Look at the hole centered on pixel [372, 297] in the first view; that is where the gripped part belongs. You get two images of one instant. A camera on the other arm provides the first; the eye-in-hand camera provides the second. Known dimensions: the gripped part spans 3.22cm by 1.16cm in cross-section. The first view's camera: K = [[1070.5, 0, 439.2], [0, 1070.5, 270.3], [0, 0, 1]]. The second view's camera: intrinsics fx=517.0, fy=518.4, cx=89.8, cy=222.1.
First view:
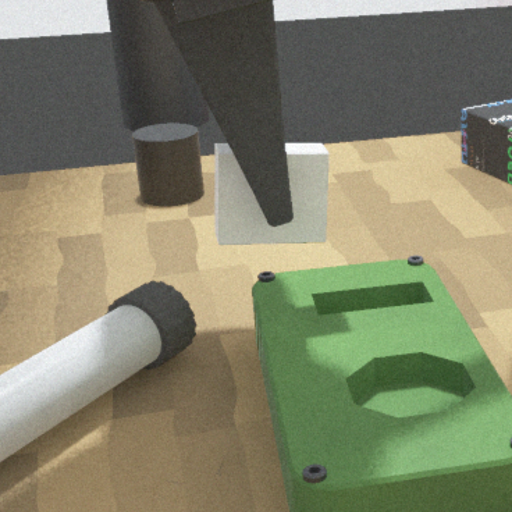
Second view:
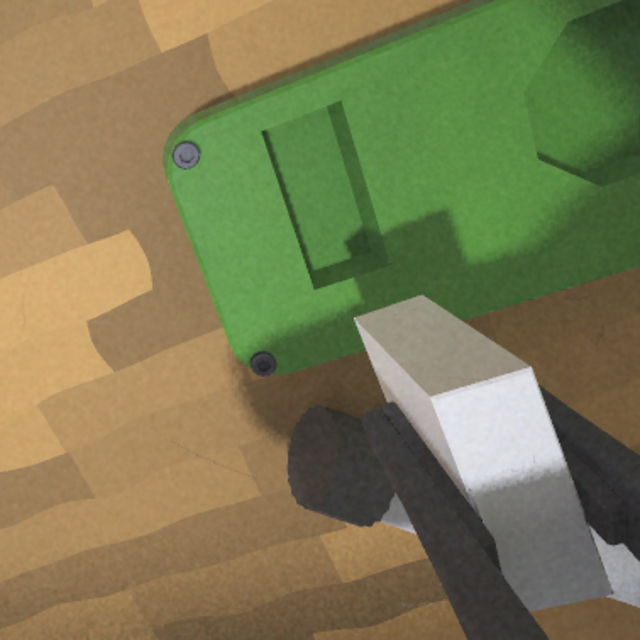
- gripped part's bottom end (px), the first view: (270,238)
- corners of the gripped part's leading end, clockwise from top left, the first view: (214,233), (319,230), (325,243), (218,245)
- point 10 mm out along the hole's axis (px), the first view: (370,269)
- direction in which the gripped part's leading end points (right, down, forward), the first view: [-0.07, 0.93, 0.35]
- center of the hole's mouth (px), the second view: (327,199)
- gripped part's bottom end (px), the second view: (418,387)
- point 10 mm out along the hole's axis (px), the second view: (345,210)
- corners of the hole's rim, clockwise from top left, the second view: (261,131), (341,100), (390,265), (314,290)
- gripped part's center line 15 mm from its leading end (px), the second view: (465,436)
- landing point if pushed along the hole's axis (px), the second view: (362,327)
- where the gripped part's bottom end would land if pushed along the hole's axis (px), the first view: (275,307)
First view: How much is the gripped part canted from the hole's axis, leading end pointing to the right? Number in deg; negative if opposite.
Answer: -5
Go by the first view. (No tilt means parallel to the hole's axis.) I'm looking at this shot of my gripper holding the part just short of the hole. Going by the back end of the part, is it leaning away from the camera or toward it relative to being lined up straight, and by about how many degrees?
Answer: Away from the camera, 3°
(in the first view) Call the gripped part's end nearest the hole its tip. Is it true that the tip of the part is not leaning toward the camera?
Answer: No
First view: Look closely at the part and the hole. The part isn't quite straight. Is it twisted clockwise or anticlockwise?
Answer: anticlockwise
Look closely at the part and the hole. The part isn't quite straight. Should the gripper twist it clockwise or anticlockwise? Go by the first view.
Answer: clockwise
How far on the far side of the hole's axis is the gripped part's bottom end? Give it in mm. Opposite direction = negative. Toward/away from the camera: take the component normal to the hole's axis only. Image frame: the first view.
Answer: -2.5
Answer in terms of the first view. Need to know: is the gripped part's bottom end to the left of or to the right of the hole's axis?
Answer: left
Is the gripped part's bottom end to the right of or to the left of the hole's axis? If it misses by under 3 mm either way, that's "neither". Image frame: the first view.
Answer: left
